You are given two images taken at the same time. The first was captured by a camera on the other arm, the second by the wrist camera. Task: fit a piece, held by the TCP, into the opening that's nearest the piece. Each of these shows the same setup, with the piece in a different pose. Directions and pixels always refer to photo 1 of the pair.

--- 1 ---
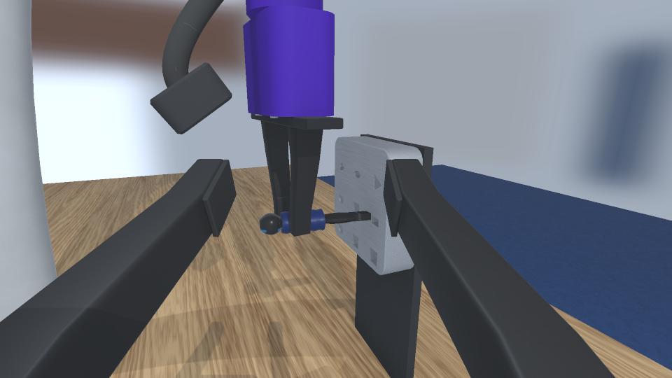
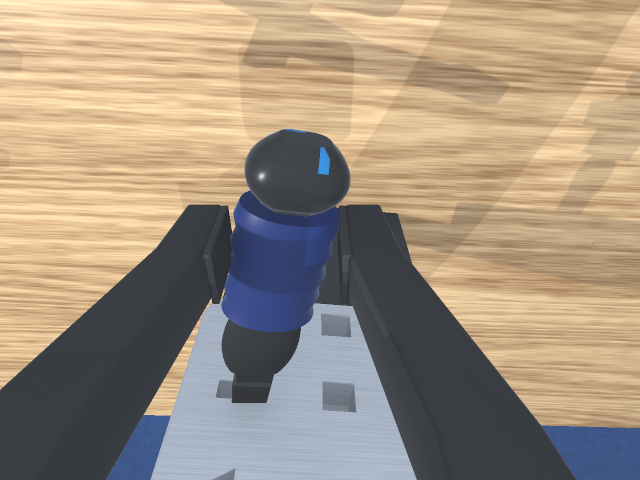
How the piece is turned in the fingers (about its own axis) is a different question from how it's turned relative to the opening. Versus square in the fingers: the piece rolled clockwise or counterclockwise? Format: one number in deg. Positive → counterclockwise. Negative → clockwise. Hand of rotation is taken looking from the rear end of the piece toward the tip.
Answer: 9

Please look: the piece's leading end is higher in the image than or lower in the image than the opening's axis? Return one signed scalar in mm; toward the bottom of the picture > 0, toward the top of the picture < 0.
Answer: -5.3

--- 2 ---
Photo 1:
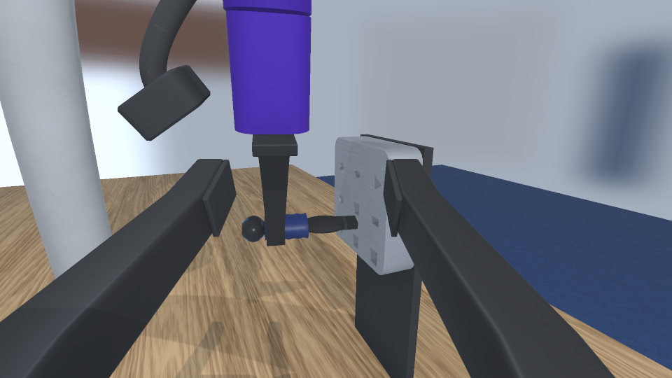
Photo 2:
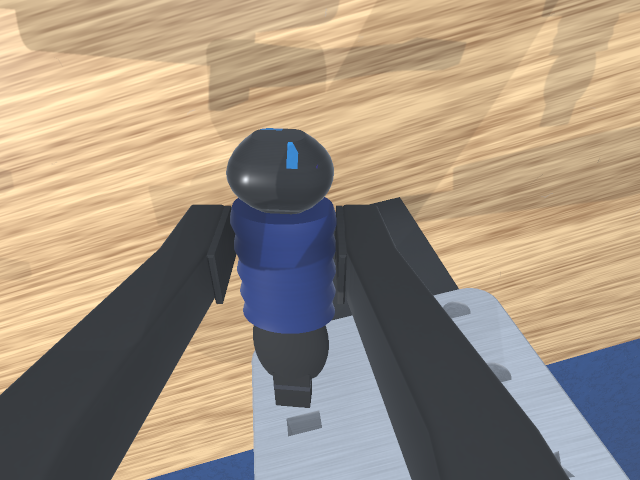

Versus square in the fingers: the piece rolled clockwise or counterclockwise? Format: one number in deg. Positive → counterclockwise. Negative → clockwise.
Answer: -5

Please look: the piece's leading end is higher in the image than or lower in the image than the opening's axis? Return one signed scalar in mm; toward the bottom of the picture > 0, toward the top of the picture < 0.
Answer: -1.4

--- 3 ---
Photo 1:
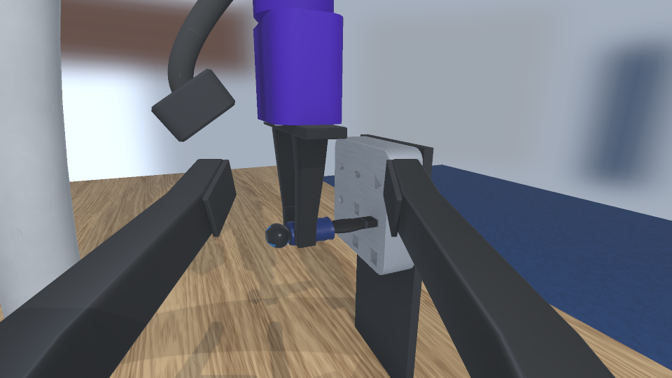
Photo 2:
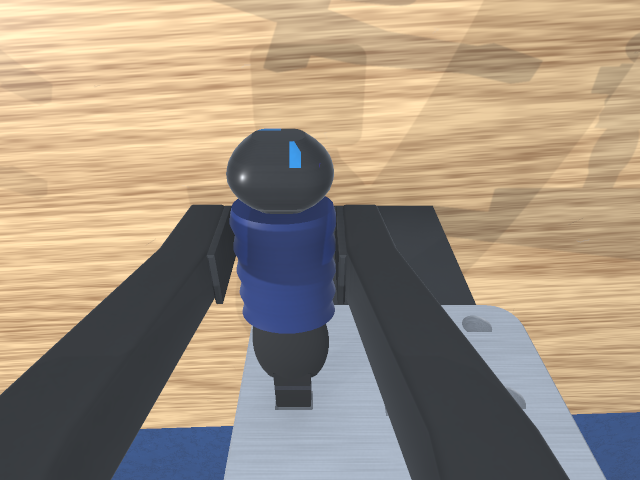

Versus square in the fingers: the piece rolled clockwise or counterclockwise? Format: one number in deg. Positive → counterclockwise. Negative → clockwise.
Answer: 0

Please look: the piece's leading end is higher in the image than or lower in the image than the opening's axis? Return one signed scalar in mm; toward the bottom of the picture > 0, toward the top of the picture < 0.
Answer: 0.0
